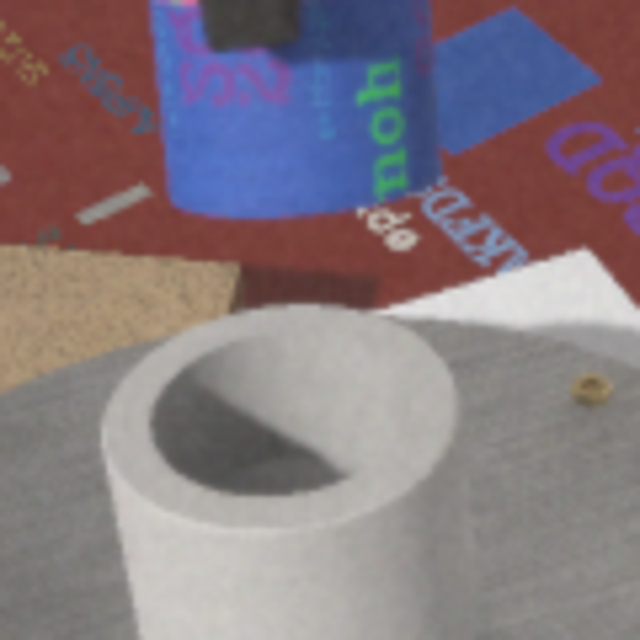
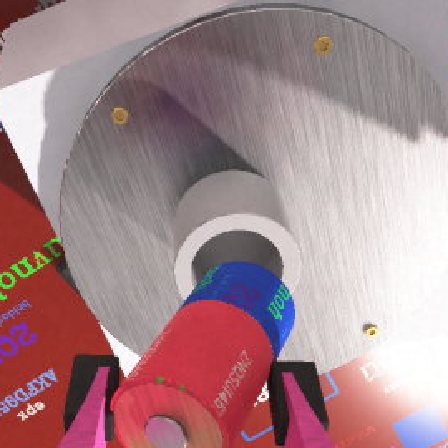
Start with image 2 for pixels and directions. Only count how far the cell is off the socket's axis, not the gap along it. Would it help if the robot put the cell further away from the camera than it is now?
Yes

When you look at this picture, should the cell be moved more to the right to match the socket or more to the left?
left

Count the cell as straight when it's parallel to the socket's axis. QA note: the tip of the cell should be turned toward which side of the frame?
Left

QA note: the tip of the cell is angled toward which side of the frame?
Right

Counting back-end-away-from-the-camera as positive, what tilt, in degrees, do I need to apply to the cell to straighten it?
5 degrees
